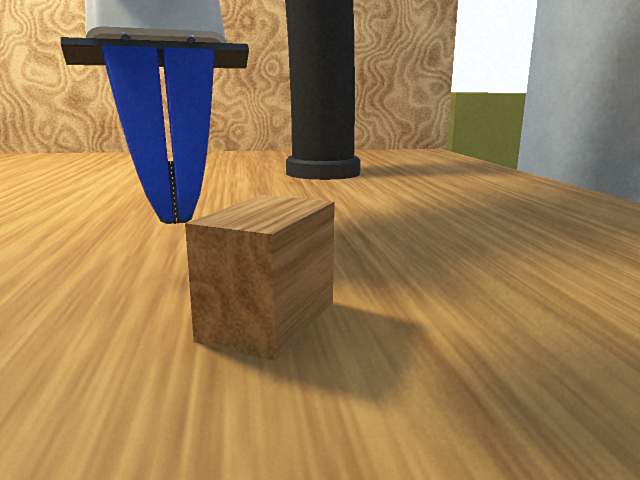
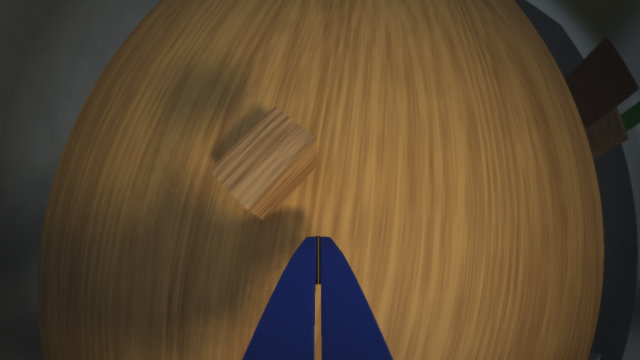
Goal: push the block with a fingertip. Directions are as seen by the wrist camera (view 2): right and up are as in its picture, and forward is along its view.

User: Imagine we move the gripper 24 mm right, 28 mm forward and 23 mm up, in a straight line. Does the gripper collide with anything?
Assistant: No.
